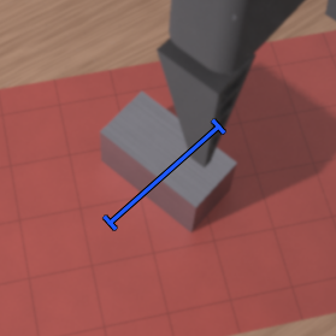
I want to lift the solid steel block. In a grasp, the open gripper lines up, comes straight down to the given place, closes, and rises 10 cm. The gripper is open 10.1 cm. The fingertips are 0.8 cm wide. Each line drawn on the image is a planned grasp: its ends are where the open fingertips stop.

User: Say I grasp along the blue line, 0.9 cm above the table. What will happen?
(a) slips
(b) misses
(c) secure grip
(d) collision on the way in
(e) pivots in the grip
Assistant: c
